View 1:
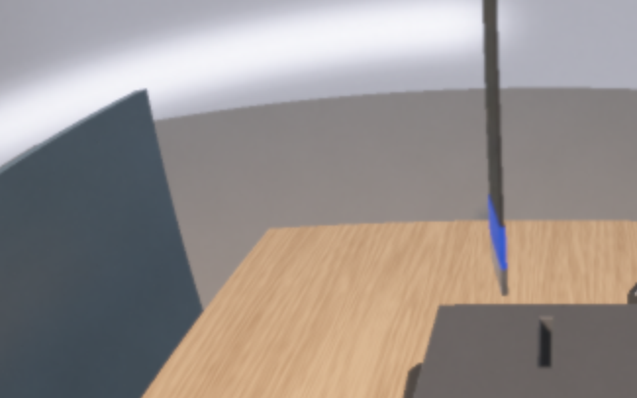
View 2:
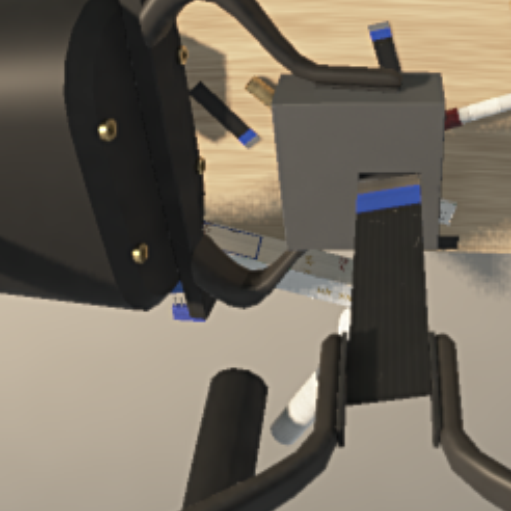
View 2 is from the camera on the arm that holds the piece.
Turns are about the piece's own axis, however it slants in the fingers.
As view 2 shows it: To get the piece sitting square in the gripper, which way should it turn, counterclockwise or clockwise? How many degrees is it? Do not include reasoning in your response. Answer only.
11 degrees clockwise
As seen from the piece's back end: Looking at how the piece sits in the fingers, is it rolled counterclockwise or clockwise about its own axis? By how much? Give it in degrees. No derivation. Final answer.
11 degrees counterclockwise
